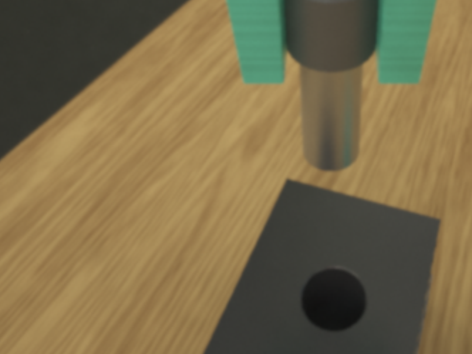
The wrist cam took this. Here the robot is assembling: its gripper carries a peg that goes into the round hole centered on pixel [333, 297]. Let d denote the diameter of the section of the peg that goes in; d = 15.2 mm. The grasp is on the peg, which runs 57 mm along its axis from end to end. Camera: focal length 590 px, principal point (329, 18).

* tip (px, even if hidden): (331, 153)
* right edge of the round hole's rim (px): (366, 297)
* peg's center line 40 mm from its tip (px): (331, 35)
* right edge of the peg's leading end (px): (351, 154)
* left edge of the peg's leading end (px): (310, 153)
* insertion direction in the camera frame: [0.00, 0.81, 0.59]
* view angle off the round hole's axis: 29 degrees
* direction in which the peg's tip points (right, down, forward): [0.00, 0.81, 0.59]
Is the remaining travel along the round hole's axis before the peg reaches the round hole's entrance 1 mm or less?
no
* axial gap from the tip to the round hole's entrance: 41.2 mm
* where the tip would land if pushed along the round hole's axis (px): (330, 244)
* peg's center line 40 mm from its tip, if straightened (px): (331, 35)
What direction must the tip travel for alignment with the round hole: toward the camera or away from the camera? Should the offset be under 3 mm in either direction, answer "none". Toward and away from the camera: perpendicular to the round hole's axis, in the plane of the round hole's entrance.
toward
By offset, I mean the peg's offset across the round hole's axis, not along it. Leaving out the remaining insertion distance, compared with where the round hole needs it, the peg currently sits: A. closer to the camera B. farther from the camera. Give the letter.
B
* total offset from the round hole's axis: 16.9 mm
